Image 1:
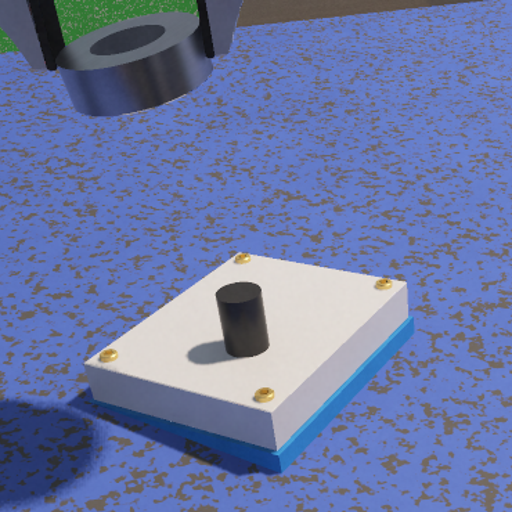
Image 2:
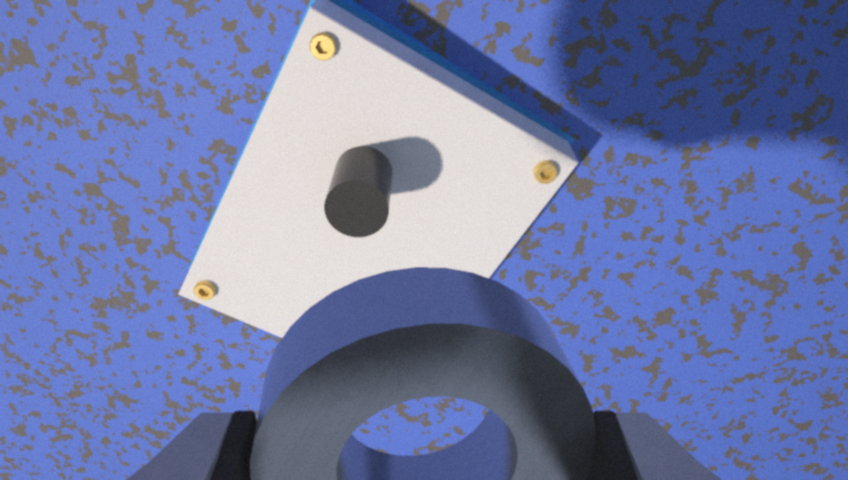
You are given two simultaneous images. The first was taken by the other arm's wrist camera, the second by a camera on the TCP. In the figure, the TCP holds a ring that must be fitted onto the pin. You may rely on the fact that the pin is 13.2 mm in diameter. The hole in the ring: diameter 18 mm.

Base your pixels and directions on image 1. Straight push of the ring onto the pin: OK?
Not yet. Tilt the ring's back end 8° right and 4° farther from the camera, pivoting on its leading end. Shift the ring 14 mm right and 5 mm farther from the camera. Then push it straight on.
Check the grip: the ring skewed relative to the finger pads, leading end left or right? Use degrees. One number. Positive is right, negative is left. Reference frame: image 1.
7
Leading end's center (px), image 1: [143, 85]
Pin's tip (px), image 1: [238, 292]
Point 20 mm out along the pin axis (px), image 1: [226, 224]
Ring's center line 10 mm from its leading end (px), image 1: [128, 41]
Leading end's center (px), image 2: [416, 397]
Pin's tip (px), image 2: [356, 209]
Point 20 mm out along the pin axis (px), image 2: [345, 264]
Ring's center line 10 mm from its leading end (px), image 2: [427, 464]
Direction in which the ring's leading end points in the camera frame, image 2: [-0.12, -0.44, 0.89]
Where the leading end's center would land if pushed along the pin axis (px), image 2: [419, 177]
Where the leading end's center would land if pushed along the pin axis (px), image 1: [190, 307]
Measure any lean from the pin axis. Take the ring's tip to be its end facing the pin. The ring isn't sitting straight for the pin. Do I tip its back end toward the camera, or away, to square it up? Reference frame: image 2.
Away
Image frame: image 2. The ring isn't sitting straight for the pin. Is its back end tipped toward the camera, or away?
Toward
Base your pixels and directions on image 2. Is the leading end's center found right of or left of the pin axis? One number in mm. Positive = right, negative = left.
12
